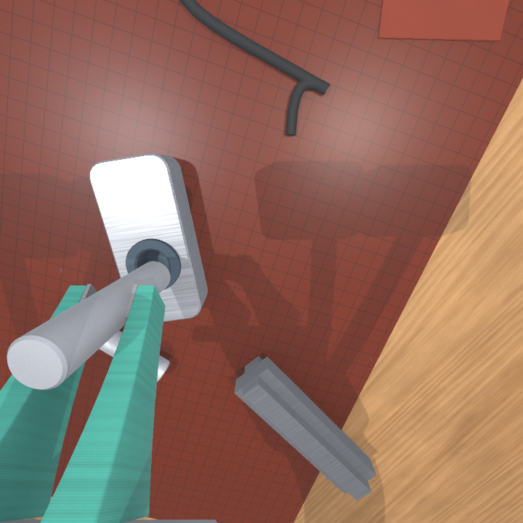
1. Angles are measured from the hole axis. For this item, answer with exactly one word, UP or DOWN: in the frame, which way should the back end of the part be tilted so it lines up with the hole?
DOWN
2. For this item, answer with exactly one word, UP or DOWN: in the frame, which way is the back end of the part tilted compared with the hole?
UP
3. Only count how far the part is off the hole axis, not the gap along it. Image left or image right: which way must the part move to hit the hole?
Image left
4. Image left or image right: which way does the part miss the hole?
Image right
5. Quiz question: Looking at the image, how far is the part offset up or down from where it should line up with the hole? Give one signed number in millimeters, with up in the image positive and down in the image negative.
-1.3 mm
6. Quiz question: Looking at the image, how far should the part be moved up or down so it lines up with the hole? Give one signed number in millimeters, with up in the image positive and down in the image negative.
+1.3 mm
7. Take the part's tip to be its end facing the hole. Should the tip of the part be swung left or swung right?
It should be swung left.
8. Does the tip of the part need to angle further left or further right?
Further left
